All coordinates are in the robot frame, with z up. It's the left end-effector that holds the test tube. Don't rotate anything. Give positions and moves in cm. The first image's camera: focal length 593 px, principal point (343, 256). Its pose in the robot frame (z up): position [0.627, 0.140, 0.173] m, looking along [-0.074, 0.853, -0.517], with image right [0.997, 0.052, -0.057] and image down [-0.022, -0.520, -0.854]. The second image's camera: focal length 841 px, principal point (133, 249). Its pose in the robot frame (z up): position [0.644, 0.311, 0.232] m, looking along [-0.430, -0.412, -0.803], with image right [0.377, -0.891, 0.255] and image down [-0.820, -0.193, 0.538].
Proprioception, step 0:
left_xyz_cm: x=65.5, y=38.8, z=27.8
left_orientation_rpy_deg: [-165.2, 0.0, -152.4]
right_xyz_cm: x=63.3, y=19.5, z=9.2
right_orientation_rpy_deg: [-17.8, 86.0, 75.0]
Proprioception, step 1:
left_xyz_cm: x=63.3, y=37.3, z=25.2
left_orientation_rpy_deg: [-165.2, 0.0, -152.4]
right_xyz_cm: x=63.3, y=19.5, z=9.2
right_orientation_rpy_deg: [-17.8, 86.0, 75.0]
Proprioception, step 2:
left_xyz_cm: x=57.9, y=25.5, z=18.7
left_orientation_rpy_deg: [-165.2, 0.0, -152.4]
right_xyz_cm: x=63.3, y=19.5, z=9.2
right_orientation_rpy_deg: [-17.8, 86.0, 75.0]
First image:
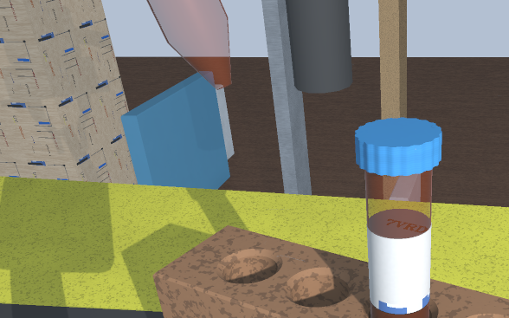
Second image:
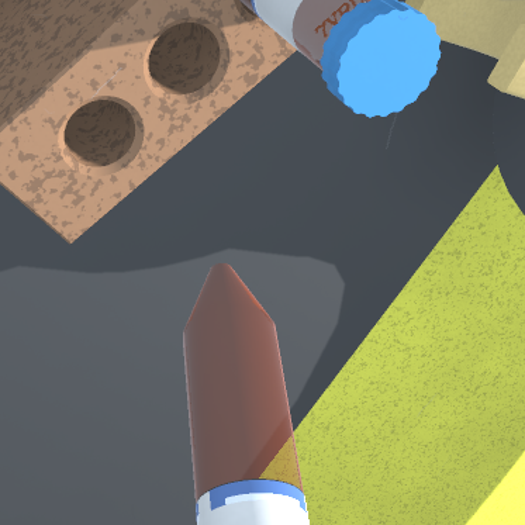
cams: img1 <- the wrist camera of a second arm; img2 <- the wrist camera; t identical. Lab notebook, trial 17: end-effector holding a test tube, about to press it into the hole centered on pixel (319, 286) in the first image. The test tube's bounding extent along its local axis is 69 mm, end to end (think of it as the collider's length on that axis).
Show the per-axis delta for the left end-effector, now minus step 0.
x=-7.6, y=-13.3, z=-9.1
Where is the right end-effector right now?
x=63.3, y=19.5, z=9.2
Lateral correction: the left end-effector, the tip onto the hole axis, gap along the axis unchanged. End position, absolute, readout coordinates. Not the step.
x=59.4, y=25.2, z=18.7
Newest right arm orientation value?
[-17.8, 86.0, 75.0]
